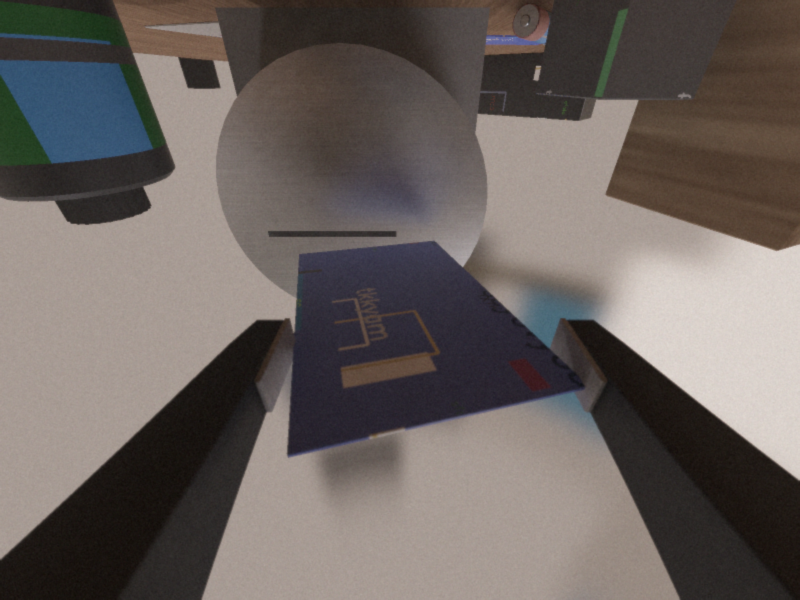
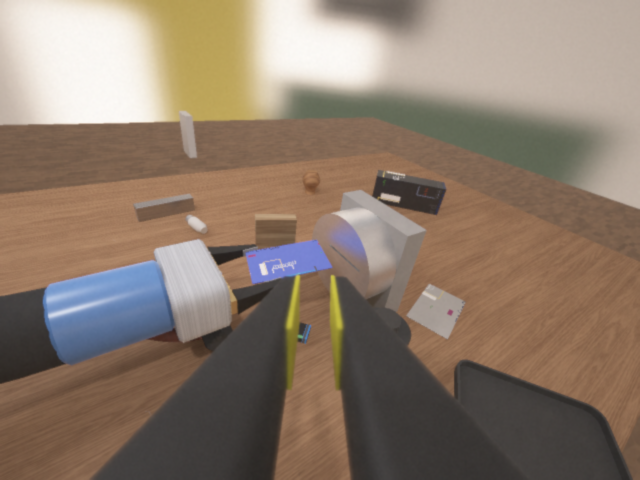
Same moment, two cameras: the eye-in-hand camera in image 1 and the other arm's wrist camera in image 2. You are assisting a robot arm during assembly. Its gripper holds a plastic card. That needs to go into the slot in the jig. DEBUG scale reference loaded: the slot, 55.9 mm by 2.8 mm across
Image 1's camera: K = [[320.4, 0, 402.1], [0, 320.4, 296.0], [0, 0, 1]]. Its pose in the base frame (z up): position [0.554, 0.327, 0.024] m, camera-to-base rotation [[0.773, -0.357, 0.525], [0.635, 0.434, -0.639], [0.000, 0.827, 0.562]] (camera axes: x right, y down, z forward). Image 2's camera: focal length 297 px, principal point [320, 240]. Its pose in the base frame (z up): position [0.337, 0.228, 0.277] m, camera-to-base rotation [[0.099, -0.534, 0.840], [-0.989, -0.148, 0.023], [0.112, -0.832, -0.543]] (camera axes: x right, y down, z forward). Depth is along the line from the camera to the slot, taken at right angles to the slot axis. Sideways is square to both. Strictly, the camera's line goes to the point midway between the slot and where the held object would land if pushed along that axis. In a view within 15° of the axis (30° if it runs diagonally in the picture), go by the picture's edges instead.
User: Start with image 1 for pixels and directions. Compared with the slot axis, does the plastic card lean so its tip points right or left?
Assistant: Left

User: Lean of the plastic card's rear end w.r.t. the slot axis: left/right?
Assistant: Right

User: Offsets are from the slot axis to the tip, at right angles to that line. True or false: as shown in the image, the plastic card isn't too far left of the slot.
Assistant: True

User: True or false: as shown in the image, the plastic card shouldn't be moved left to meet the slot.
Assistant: False

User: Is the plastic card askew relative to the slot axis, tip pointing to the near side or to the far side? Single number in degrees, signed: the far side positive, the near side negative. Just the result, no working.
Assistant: 11

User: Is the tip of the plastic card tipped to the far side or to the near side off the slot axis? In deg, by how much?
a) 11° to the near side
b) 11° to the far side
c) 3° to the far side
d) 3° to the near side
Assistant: b

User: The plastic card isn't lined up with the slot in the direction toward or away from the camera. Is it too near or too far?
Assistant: Too near

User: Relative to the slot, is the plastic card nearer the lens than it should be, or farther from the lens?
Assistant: Nearer
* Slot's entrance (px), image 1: [332, 233]
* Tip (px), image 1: [369, 247]
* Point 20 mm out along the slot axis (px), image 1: [323, 254]
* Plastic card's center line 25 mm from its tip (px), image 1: [382, 273]
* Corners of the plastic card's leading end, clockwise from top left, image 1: [302, 253], [431, 240], [431, 242], [303, 255]
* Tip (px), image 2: [324, 252]
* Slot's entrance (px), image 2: [343, 257]
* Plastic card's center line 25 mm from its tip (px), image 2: [303, 256]
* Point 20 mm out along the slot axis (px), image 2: [329, 262]
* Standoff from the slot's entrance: 15.3 mm
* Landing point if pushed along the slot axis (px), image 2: [334, 249]
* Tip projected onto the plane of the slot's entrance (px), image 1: [372, 232]

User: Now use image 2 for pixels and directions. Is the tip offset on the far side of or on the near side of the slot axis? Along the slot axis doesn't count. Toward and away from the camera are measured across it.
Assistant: Far side

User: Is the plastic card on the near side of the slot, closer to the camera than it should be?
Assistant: No
